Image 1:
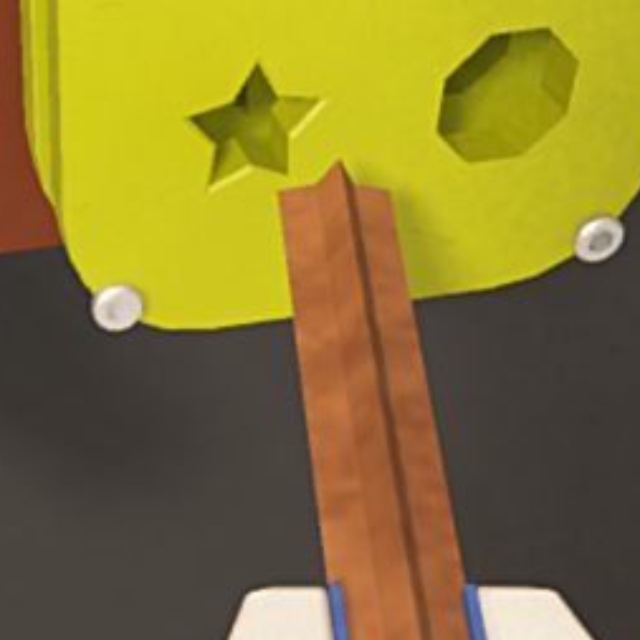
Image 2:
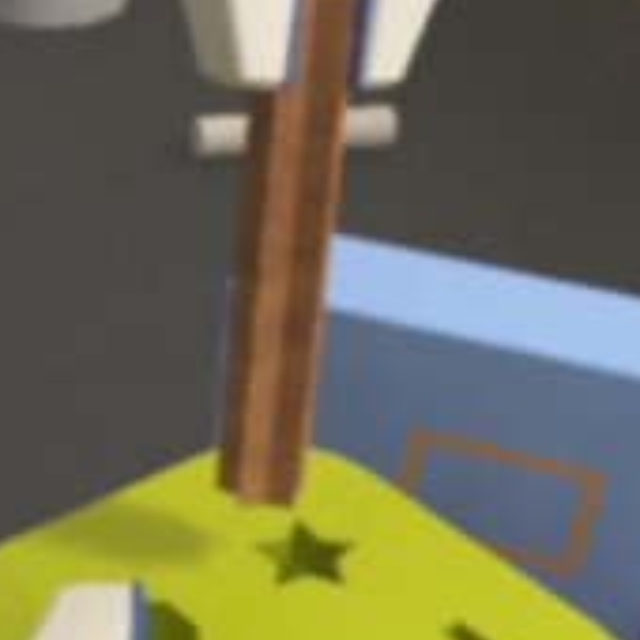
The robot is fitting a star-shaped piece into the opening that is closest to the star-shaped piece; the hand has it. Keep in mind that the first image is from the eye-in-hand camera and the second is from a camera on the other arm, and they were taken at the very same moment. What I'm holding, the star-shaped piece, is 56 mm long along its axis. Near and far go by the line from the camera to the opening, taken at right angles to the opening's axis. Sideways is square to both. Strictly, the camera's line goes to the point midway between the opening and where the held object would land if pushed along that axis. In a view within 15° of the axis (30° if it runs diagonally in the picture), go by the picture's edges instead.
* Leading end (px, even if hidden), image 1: (329, 200)
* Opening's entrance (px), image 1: (254, 131)
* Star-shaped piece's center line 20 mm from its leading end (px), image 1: (354, 355)
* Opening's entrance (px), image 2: (303, 553)
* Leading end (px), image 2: (261, 496)
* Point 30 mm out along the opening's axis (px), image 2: (334, 341)
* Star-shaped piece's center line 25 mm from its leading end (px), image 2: (281, 286)
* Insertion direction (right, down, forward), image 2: [-0.05, 0.77, 0.64]
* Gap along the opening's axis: 8.8 mm
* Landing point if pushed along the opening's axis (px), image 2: (254, 554)
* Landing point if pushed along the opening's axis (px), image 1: (300, 156)

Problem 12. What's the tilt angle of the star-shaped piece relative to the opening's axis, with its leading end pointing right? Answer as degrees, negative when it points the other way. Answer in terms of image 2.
+1

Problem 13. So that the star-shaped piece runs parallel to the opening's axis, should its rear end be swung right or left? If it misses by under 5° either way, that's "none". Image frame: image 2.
none

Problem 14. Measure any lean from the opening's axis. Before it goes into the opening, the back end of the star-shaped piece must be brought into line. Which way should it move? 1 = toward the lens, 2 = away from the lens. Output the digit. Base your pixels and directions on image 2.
1

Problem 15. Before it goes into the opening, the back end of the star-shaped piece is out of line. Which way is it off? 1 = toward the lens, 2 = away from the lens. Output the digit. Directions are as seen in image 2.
2

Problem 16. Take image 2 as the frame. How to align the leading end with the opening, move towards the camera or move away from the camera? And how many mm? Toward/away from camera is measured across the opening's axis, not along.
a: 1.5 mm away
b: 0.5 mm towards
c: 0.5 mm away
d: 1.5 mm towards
a

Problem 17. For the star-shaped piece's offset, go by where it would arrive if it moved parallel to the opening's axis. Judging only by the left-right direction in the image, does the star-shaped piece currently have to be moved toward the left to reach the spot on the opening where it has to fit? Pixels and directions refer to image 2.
No

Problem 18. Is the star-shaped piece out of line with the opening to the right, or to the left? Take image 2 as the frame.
left
